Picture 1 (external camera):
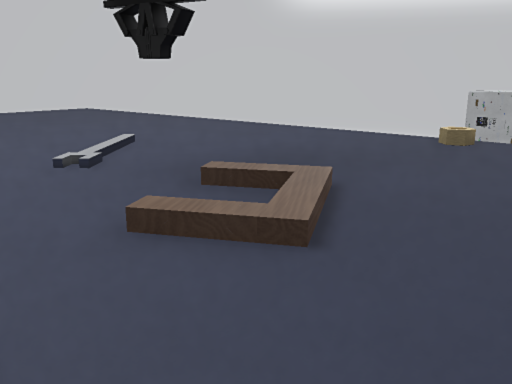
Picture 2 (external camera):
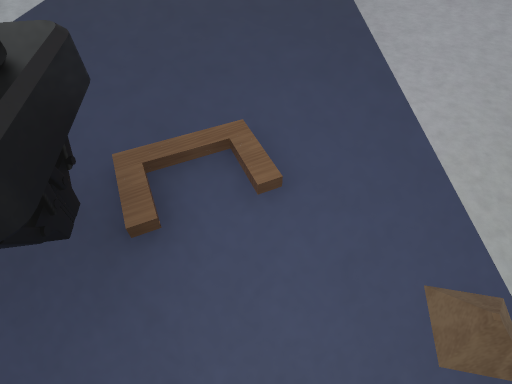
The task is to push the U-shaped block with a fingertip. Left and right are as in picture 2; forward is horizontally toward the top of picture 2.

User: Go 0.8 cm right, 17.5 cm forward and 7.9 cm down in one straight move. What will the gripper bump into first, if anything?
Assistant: Nothing
